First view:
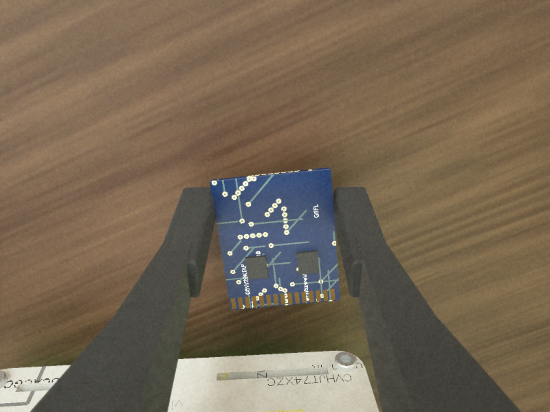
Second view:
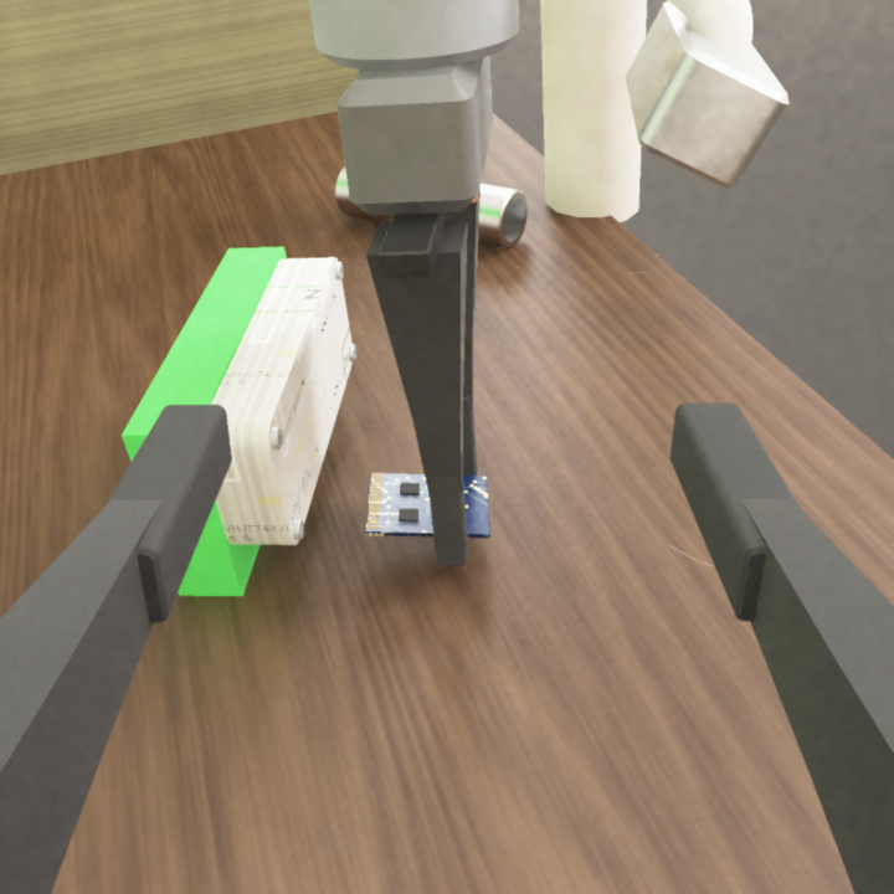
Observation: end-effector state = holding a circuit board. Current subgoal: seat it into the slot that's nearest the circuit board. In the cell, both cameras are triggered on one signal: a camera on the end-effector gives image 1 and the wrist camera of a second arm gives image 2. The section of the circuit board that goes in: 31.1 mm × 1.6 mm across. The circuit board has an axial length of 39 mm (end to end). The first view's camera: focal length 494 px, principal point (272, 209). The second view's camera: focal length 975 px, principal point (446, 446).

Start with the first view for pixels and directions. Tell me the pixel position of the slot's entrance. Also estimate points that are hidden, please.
(272, 373)

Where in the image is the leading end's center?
(285, 304)

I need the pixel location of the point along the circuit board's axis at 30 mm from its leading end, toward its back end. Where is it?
(273, 206)

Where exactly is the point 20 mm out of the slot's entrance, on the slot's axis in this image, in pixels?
(272, 320)

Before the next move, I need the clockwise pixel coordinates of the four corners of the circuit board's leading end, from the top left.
(231, 307), (339, 297), (340, 300), (230, 310)

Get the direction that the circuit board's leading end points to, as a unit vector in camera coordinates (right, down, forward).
[0.11, 0.93, 0.36]

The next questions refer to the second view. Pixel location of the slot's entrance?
(308, 478)

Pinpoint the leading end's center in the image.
(368, 502)

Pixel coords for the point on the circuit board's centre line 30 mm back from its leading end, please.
(460, 505)

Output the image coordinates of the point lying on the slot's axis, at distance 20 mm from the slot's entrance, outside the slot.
(368, 478)

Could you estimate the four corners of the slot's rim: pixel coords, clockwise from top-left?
(317, 444), (318, 451), (298, 515), (297, 508)

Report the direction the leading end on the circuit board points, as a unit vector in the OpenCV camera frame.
[-1.00, -0.03, -0.03]

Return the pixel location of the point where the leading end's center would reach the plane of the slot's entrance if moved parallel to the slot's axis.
(309, 503)

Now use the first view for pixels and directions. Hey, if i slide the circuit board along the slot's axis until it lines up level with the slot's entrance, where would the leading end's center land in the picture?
(284, 355)

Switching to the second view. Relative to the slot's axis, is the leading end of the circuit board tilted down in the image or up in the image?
up

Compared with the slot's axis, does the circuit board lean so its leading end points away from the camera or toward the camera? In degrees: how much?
toward, 9°

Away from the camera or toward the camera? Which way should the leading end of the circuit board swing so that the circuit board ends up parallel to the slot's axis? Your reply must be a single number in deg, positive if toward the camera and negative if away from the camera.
-9

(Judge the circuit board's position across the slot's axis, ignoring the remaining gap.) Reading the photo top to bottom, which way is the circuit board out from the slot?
Toward the bottom

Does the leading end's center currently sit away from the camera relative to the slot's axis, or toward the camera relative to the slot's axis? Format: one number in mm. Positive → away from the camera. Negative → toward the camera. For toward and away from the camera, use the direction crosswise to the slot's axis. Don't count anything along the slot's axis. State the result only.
1

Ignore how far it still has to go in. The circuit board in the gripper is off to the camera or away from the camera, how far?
Away from the camera, 1 mm.

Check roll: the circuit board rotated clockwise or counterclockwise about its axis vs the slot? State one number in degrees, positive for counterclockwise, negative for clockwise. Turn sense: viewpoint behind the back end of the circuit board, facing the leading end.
-4
